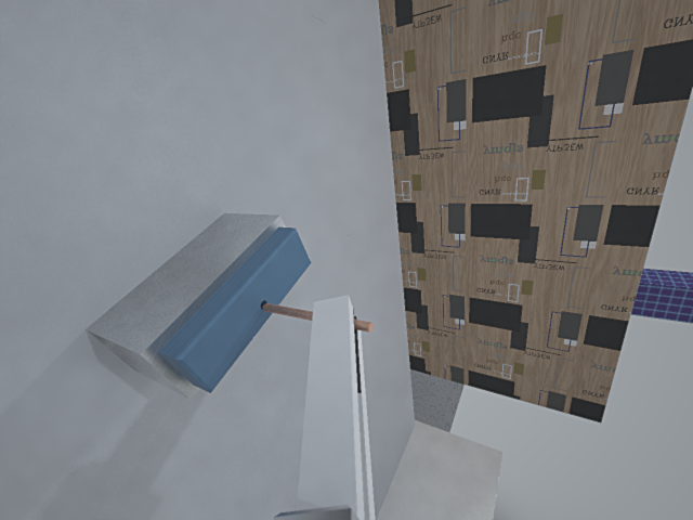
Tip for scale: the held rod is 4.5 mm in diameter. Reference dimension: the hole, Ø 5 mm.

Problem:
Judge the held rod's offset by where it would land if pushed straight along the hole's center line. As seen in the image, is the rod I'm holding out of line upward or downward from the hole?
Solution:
downward

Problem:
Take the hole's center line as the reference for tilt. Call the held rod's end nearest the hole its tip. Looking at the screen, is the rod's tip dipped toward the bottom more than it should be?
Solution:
Yes
